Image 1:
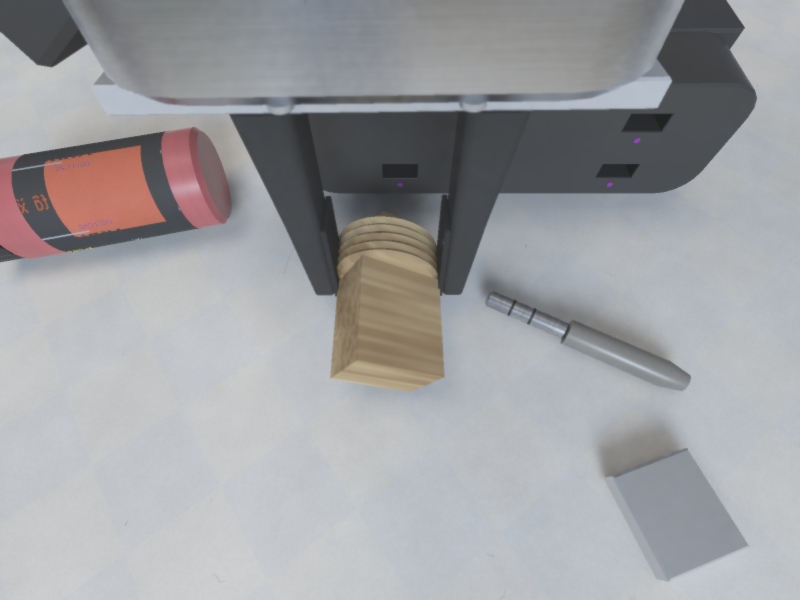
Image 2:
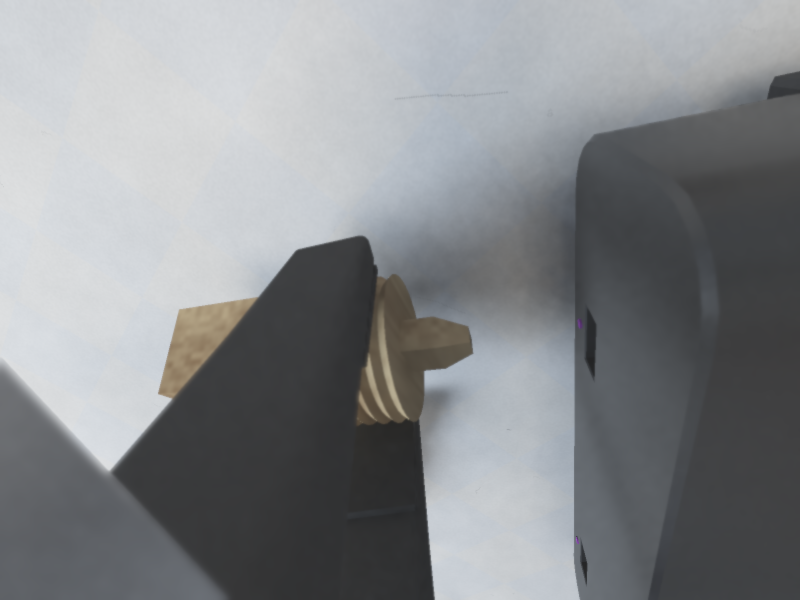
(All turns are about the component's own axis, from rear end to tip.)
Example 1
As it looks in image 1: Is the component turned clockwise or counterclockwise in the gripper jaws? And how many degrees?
31 degrees clockwise
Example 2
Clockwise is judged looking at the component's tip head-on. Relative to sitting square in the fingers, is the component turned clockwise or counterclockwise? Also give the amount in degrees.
31 degrees counterclockwise
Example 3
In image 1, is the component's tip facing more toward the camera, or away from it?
Away
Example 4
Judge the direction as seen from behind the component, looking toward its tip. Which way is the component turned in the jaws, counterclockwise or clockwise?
Clockwise
